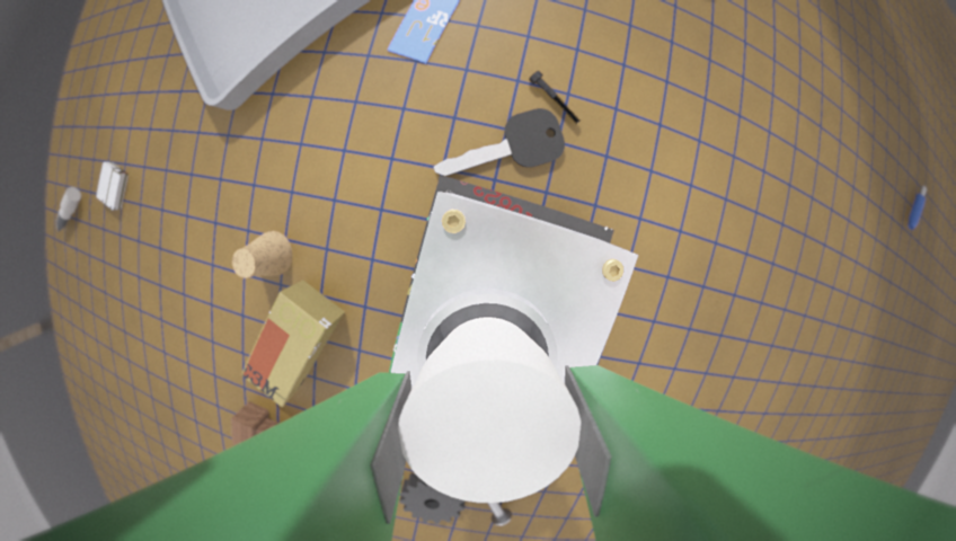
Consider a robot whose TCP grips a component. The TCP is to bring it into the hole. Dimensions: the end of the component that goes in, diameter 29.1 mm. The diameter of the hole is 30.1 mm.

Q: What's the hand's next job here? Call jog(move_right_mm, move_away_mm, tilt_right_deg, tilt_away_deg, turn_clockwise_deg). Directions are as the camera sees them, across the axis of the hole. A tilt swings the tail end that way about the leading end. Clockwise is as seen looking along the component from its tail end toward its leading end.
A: jog(0.0, -0.2, 0, 0, 0)
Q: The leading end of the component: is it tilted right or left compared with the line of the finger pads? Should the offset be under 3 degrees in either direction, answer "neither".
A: neither
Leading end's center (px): (487, 362)
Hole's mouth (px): (487, 362)
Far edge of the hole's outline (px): (489, 413)
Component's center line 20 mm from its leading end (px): (488, 406)
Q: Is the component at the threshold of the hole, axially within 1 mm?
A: Yes
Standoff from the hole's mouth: 0.1 mm
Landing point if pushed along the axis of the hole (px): (487, 362)
